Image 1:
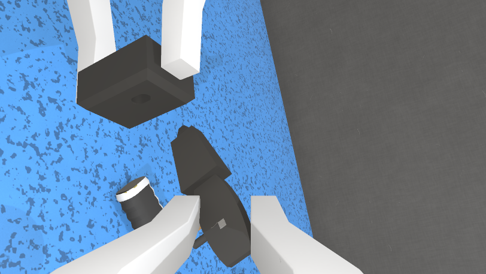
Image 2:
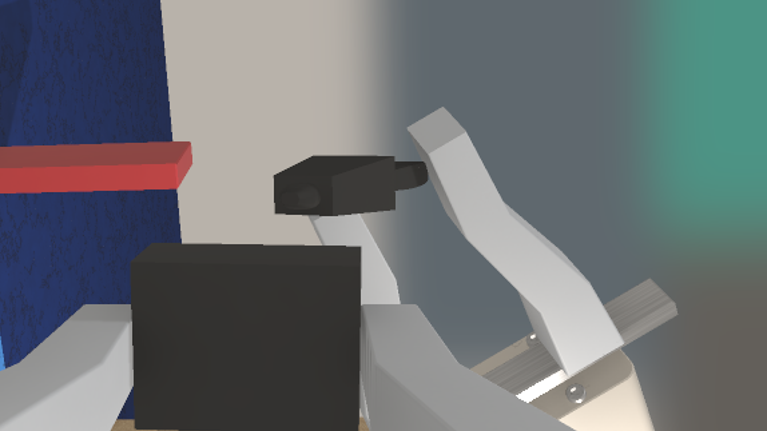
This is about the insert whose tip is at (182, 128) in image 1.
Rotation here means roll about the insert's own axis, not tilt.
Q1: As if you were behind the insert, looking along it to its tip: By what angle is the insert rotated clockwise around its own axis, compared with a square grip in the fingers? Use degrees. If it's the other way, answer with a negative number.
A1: -32
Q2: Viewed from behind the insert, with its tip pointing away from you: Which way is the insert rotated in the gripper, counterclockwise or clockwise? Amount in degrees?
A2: counterclockwise, 32 degrees
